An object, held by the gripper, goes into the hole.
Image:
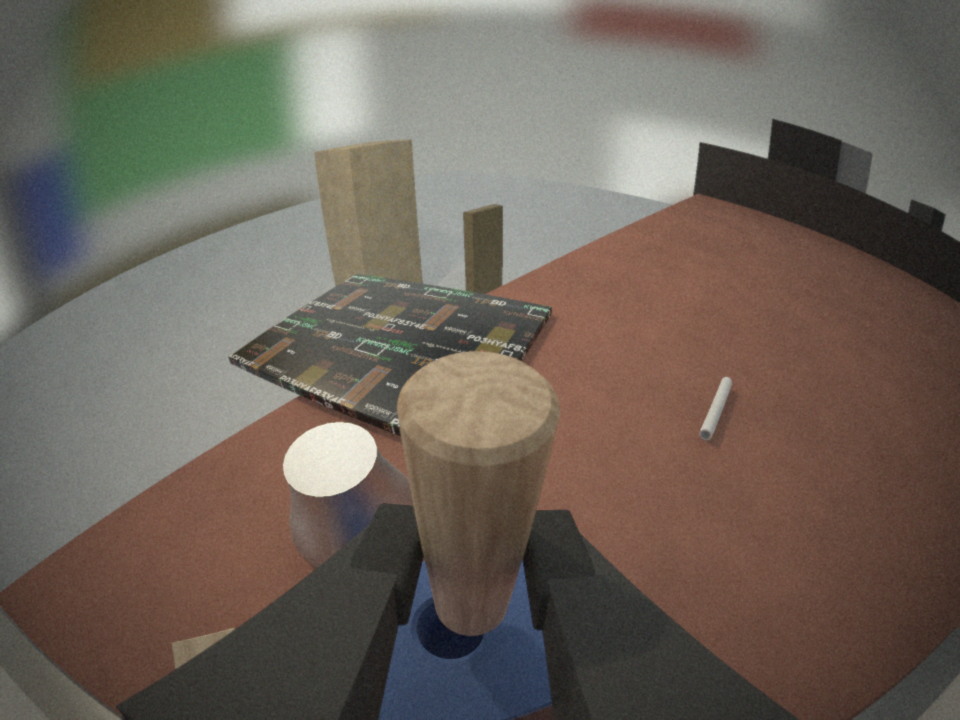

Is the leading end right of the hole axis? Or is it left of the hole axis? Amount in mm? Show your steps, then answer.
Leading end at x=471, y=603, hole at x=450, y=626
Gap along the axis ≈ 9.3 mm
Pushed straight in, it lands at x=472, y=615
Its miss has a component of 24.3 px right
Scale that way ≈ 4.0 px/mm
Offset = 24.3 / 4.0 = 6.1 mm
Answer: 6.1 mm right
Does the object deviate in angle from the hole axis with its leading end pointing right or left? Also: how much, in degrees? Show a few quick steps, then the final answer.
Leading end at x=471, y=603
50 mm back along its center line: x=475, y=485
If it were straight, that would be at x=459, y=476
The difference has a component of 14.2 px right
At about 7.7 px/mm, that's 14.2 / 7.7 = 1.8 mm
Its upper end leans asin(1.8 / 50) = 2° that way, so its leading end points left
Answer: 2° left
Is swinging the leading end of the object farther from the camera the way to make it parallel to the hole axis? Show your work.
Leading end at x=471, y=603
50 mm back along its center line: x=475, y=485
If it were straight, that would be at x=459, y=476
The difference has a component of 10.5 px closer to the camera
At about 6.08 px/mm, that's 10.5 / 6.08 = 1.7 mm
Its upper end leans asin(1.7 / 50) = 2° that way, so its leading end points farther from the camera
Answer: No
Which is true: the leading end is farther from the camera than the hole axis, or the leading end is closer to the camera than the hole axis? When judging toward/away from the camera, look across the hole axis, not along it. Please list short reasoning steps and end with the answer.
Leading end at x=471, y=603, hole at x=450, y=626
Gap along the axis ≈ 9.3 mm
Pushed straight in, it lands at x=472, y=615
Its miss has a component of 8.0 px farther from the camera
Scale that way ≈ 3.58 px/mm
Offset = 8.0 / 3.58 = 2.2 mm
Answer: Farther
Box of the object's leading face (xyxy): [440, 576, 502, 632]
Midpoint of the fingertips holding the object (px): x=474, y=526
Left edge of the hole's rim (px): x=416, y=631
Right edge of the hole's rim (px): x=484, y=621
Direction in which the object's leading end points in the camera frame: [-0.02, 0.80, 0.60]
